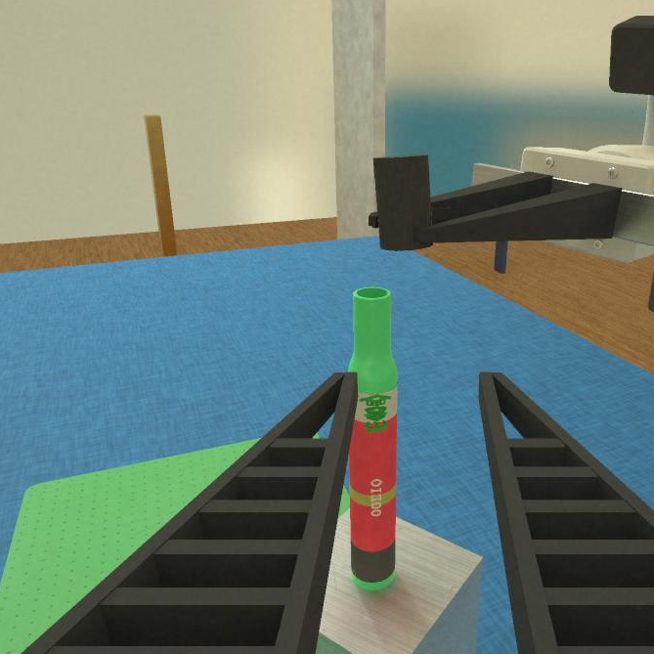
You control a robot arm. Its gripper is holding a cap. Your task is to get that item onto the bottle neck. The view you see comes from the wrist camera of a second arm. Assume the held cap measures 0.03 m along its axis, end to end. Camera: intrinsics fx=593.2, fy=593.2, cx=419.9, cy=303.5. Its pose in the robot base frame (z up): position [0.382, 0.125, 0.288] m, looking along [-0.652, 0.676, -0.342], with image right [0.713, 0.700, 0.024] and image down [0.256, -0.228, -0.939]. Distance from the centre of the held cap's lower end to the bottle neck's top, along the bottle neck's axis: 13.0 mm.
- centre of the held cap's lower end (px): (406, 245)
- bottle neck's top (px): (372, 292)
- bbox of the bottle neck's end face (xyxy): [353, 286, 391, 299]
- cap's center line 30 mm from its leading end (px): (400, 157)
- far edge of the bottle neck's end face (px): (372, 286)
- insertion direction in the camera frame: [-0.02, 0.94, 0.34]
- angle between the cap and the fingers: 93°
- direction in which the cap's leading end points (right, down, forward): [0.06, 0.96, 0.27]
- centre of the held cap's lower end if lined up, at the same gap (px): (372, 255)
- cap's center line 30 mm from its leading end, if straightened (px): (408, 157)
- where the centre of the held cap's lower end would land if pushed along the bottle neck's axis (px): (406, 281)

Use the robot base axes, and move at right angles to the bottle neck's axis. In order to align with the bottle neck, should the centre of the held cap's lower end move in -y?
yes

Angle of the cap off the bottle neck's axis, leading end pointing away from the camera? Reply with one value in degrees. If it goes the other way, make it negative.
-5

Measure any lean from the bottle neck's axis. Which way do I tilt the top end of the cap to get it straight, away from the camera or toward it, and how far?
Toward the camera, 5 degrees

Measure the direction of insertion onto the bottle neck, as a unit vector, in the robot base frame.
[0.00, 0.00, -1.00]

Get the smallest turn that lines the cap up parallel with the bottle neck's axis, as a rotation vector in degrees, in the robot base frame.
[0, 7, 0]

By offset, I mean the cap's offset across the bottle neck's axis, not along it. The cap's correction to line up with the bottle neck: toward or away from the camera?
Toward

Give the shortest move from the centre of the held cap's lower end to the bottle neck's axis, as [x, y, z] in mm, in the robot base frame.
[1.3, -17.1, 0.0]

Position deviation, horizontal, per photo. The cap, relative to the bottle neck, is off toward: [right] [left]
Right

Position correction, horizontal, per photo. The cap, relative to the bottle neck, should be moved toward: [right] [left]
Left

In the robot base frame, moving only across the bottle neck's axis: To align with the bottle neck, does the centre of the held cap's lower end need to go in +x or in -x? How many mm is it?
+x, 1.3 mm

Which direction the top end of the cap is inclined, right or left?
It is inclined to the left.

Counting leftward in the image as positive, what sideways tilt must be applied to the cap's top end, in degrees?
-5°
